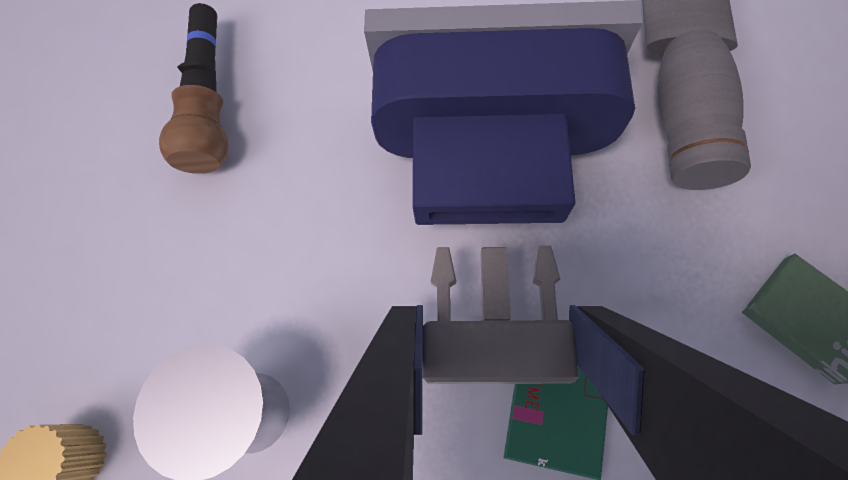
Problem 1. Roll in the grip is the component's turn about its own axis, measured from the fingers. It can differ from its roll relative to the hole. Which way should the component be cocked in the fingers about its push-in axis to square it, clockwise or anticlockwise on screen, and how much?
clockwise, 2.6°
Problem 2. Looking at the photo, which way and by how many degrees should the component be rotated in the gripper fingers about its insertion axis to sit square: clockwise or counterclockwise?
clockwise, 2.6°
